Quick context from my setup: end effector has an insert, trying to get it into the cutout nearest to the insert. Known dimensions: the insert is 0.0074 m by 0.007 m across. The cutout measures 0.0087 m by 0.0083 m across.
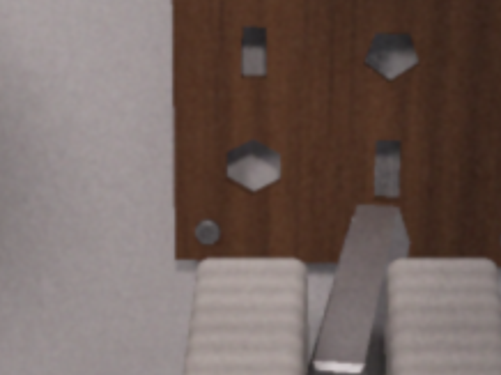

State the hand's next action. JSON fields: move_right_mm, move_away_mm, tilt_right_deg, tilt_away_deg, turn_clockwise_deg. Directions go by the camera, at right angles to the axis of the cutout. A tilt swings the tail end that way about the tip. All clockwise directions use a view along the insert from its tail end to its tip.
{"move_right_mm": 3.6, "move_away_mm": -2.2, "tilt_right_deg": 8, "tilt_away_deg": 0, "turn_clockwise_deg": 2}
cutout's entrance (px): [391, 57]
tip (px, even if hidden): [378, 228]
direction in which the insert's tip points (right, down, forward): [0.14, -0.28, 0.95]
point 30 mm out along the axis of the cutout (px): [399, 130]
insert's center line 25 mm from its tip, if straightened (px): [384, 349]
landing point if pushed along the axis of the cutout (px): [369, 71]
